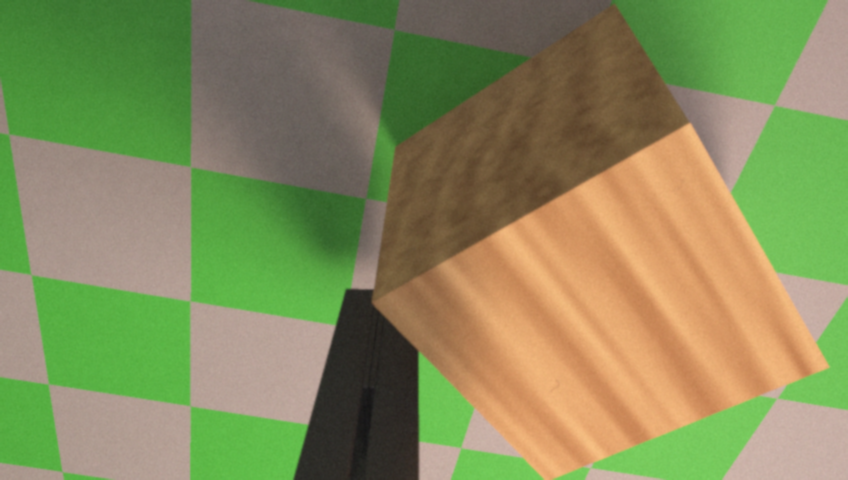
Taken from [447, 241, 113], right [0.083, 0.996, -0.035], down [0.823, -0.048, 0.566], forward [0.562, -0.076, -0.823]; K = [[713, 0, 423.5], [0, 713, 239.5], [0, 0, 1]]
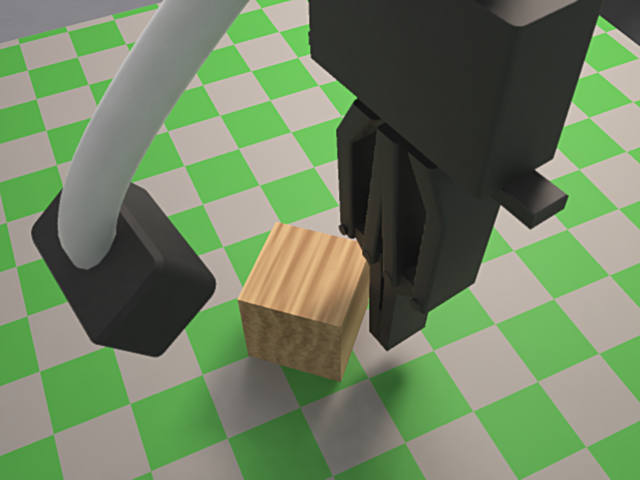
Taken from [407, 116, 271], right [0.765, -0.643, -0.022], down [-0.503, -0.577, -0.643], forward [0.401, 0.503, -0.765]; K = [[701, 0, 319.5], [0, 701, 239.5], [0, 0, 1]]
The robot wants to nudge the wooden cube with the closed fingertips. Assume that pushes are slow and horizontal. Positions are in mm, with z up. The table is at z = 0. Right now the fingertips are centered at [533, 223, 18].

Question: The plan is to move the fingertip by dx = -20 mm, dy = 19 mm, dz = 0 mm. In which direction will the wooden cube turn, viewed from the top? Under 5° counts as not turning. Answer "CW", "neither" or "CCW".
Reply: CW

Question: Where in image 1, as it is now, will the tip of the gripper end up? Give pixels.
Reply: [485, 239]
